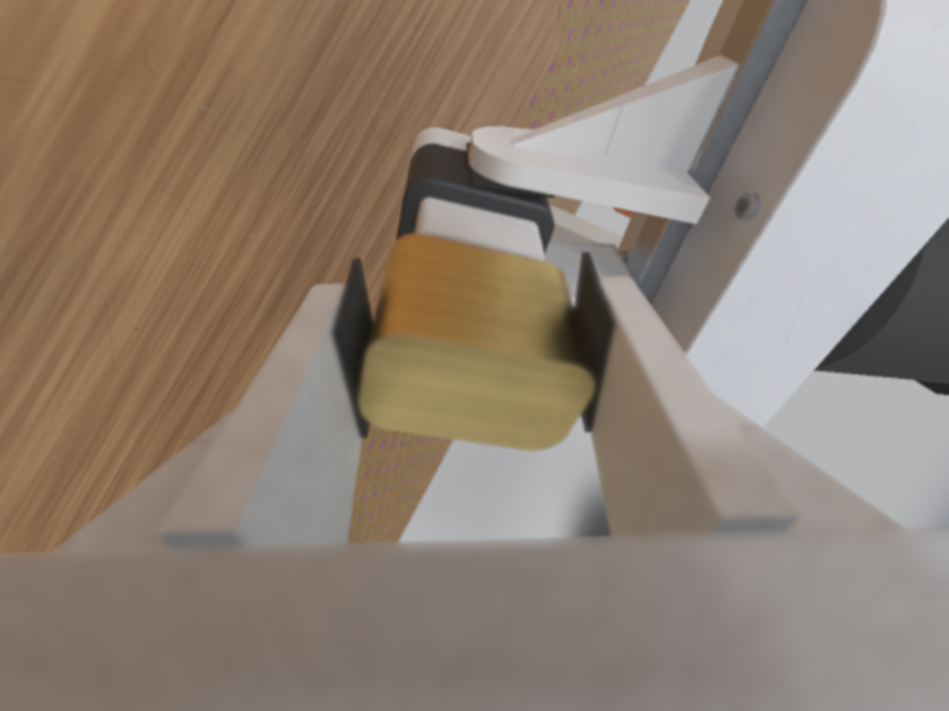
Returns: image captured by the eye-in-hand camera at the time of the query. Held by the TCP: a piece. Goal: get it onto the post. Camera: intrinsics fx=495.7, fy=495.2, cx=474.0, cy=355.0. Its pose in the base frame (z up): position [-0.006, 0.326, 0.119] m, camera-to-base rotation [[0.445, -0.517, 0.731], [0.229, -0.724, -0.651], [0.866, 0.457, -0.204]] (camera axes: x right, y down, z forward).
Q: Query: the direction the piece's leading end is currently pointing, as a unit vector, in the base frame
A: [0.88, 0.00, -0.47]
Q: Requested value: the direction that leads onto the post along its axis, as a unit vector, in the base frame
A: [0.88, 0.00, -0.47]
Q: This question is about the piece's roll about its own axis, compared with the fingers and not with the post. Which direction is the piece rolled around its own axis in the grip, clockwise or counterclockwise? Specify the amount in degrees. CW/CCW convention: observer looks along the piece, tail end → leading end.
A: 15.6 degrees clockwise
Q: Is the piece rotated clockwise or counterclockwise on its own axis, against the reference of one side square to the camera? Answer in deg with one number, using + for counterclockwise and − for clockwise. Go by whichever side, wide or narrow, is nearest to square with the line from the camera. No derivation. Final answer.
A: -15.3
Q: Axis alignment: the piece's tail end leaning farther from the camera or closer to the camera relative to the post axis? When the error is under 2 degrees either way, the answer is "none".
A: none
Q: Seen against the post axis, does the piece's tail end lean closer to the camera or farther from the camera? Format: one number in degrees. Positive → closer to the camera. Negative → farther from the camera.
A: +0.1
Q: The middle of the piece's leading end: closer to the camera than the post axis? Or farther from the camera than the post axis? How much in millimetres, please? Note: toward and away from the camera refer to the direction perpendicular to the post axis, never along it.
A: 0 mm
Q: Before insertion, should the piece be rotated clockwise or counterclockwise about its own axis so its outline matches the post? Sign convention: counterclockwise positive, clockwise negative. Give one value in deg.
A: 0.0
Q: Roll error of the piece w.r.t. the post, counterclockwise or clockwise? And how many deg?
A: 0.0 degrees
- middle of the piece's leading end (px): [473, 292]
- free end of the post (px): [476, 271]
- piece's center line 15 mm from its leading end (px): [474, 351]
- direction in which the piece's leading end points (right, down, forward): [-0.01, -0.67, 0.74]
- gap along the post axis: 7 mm
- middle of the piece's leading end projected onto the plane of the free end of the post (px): [472, 270]
